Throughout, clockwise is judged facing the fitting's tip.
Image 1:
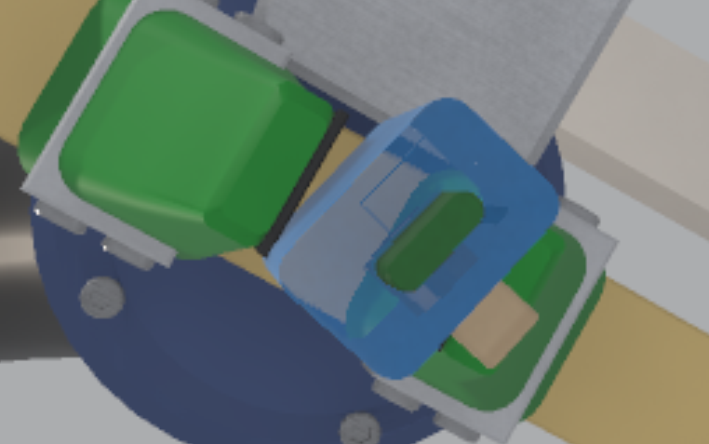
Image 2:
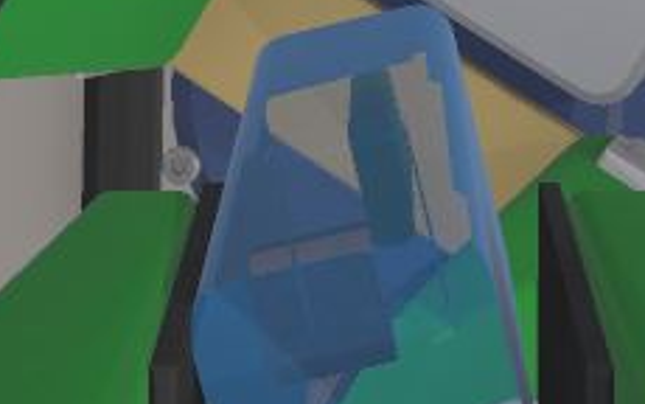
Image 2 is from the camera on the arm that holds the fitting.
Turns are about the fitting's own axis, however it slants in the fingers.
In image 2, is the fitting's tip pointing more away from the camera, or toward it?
away
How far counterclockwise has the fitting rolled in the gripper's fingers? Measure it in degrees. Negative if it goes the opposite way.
-14
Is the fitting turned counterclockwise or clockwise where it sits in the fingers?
clockwise
